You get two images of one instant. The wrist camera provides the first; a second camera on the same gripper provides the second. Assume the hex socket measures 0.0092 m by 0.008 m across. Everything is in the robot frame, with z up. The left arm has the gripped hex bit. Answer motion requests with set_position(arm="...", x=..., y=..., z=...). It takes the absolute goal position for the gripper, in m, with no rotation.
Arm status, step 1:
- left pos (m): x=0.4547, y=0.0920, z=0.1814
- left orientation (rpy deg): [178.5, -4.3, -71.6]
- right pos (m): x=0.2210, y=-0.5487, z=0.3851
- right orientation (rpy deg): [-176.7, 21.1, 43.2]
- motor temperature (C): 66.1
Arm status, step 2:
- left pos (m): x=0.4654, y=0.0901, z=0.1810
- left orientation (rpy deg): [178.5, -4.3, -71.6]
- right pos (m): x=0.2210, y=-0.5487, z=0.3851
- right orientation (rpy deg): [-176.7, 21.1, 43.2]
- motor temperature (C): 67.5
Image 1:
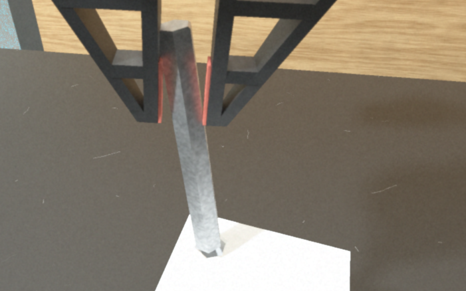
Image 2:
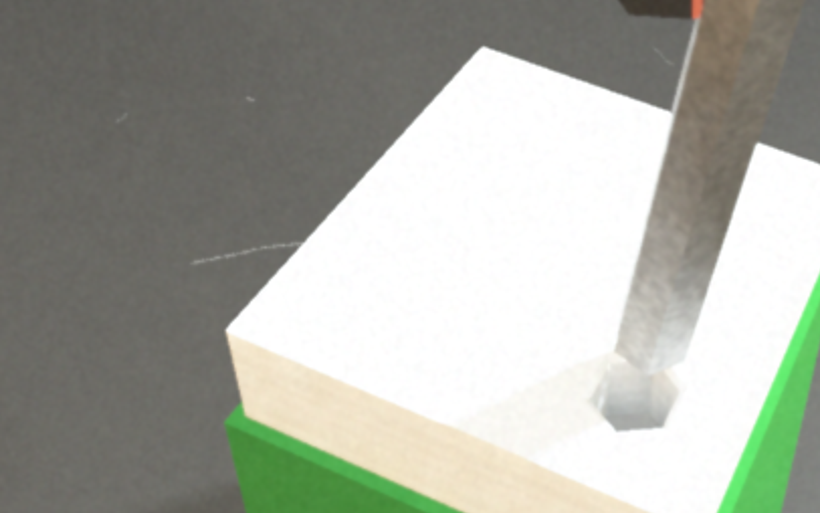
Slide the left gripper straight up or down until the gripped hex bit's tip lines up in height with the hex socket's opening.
set_position(arm="left", x=0.4654, y=0.0901, z=0.1766)
